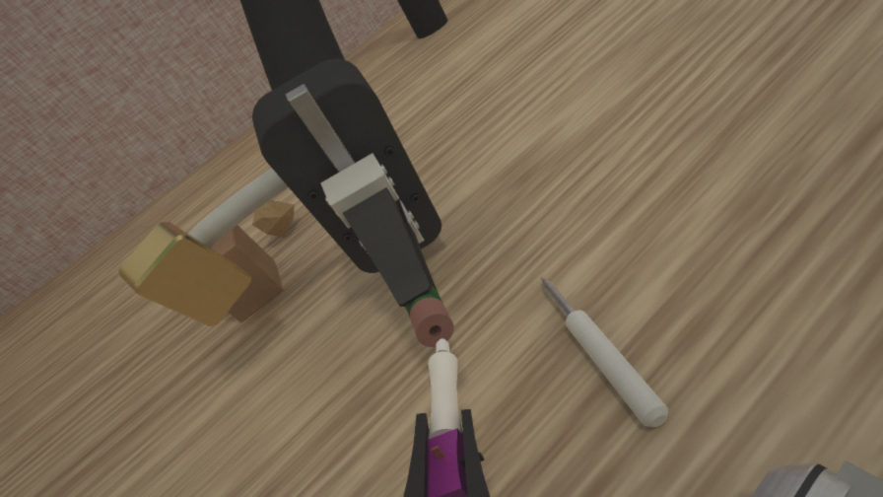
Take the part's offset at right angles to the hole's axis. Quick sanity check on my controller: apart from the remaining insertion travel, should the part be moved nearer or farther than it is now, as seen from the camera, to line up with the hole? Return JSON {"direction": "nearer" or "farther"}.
{"direction": "farther"}
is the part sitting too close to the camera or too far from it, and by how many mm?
too close to the camera, 2.7 mm
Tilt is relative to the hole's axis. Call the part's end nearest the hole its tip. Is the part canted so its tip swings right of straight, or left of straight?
Right
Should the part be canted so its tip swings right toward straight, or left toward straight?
Left
